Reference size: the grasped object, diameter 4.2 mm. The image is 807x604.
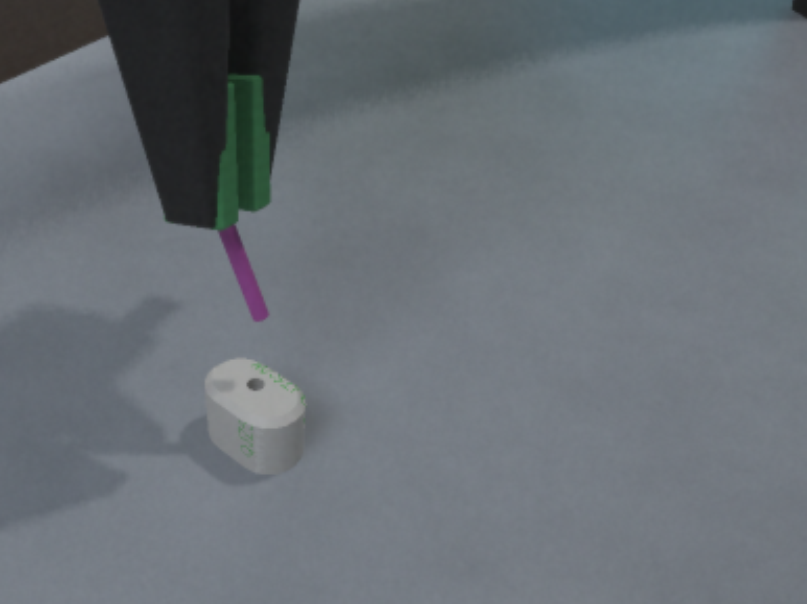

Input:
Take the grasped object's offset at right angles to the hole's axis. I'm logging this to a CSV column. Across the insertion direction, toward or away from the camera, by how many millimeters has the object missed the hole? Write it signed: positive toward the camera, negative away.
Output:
-3.2
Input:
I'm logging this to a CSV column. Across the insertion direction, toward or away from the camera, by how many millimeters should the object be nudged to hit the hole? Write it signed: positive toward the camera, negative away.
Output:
3.2
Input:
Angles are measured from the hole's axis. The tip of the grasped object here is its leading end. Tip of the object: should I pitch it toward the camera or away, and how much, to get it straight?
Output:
Away, 12°
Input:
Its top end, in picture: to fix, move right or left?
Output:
right
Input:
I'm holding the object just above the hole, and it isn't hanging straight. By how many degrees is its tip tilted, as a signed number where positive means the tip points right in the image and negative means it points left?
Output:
19°
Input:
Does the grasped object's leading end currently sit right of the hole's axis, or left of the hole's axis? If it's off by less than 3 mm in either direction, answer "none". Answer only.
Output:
none
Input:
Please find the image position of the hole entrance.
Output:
(255, 384)
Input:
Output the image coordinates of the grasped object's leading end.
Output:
(261, 317)
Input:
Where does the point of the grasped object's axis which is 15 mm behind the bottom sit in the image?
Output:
(239, 261)
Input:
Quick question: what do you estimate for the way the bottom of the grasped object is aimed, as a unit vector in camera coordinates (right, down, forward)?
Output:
[0.33, 0.77, 0.55]
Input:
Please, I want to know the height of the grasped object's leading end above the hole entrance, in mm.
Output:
18.6
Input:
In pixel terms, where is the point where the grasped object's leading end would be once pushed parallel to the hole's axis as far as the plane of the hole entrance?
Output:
(262, 375)
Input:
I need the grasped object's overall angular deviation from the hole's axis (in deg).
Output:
22
